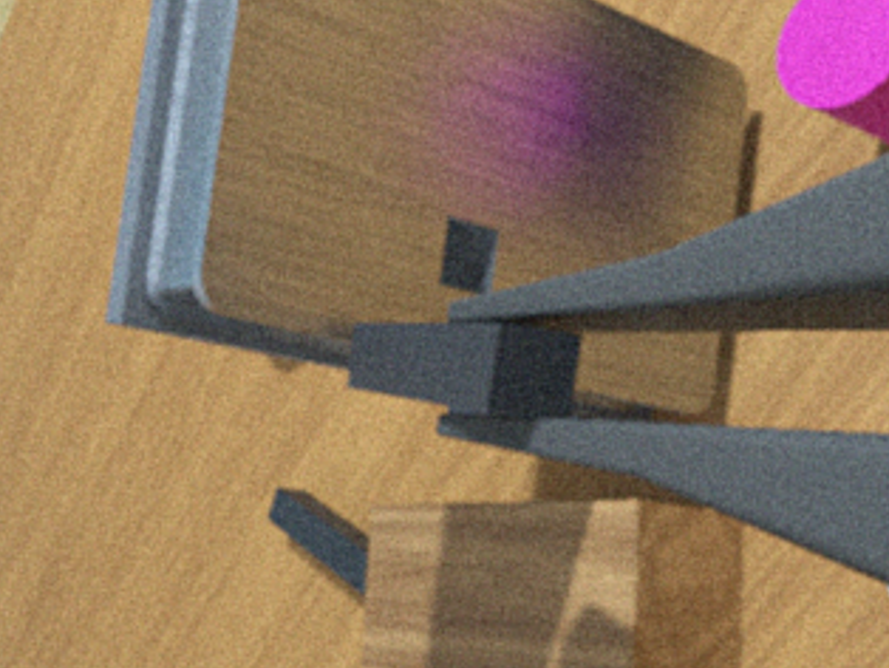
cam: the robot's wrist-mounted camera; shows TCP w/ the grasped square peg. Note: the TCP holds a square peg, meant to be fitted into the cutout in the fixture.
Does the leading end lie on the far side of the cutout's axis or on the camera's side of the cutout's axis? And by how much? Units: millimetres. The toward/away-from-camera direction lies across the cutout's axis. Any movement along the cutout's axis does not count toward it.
camera's side, 21 mm
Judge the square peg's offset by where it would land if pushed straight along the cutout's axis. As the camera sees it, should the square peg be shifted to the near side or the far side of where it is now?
the far side
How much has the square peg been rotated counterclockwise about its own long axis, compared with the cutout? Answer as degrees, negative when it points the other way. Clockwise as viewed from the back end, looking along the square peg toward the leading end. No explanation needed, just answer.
2
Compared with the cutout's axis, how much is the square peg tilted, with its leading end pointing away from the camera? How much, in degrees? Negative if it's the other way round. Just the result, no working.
20
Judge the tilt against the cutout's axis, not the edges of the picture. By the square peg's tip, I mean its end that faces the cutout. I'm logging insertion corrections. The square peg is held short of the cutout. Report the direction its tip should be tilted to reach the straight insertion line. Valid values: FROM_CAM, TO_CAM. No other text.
TO_CAM
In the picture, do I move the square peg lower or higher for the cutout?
Move it higher in the picture.
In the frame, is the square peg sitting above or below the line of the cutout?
Below
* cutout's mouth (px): (469, 257)
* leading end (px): (382, 359)
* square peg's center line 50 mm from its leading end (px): (533, 373)
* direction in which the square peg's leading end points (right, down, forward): [-0.22, -0.07, 0.97]
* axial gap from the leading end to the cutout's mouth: 3 mm
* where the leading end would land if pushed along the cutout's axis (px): (369, 359)
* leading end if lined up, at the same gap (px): (482, 256)
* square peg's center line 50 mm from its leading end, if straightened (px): (661, 358)
